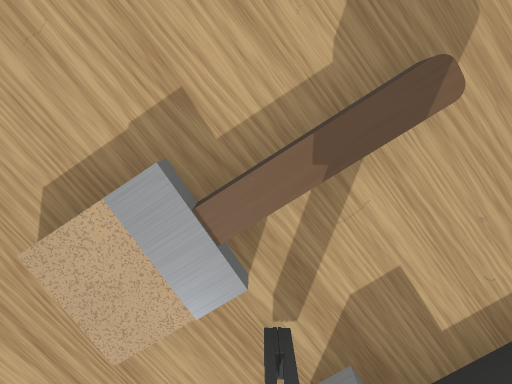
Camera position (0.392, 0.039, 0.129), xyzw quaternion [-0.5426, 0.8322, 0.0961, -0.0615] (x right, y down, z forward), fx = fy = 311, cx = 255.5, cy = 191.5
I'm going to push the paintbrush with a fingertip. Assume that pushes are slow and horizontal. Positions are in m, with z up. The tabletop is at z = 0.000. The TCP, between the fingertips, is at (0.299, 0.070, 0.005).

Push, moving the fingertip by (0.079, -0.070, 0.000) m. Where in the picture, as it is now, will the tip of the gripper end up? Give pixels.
(363, 112)

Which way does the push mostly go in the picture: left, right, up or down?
up

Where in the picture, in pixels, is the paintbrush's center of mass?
(198, 228)

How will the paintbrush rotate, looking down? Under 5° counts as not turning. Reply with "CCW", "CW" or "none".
CCW
